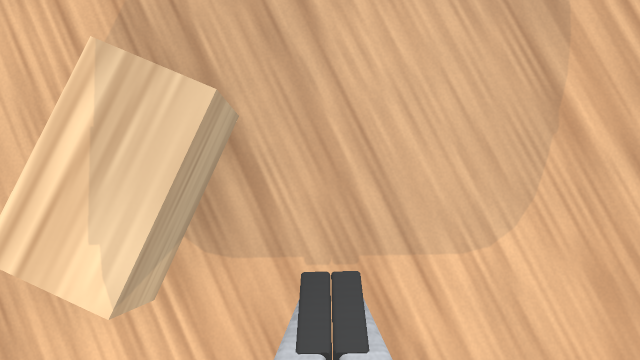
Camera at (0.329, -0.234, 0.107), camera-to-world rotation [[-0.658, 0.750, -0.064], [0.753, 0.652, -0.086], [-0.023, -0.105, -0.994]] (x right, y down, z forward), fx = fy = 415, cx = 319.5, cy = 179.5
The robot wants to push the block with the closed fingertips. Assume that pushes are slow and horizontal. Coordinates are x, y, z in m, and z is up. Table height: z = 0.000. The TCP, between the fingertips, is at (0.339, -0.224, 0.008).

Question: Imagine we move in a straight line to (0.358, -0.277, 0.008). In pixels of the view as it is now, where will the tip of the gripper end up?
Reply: (116, 195)

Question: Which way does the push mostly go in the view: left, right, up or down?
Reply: left

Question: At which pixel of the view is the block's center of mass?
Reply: (124, 178)

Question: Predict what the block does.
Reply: It slides, and turns clockwise by about 30° (seen from above).

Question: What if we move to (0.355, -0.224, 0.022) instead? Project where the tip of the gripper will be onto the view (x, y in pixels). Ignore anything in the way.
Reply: (277, 354)
